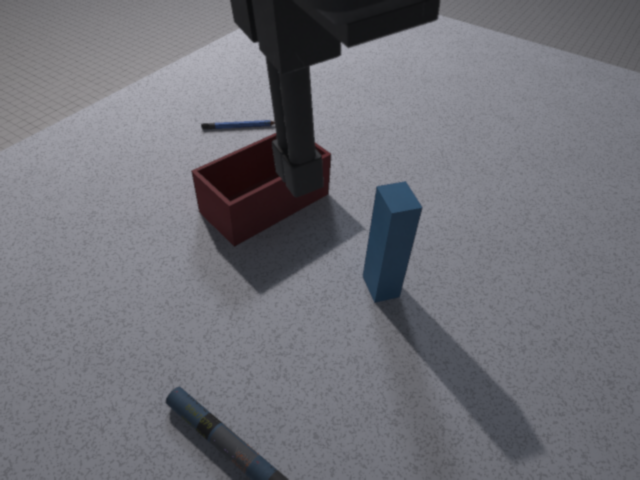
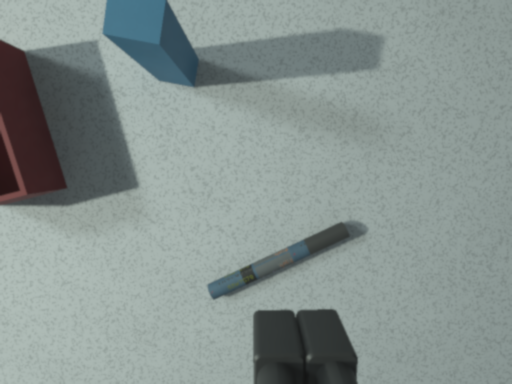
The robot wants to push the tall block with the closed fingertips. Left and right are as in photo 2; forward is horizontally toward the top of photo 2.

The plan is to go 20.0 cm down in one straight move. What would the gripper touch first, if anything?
Nothing
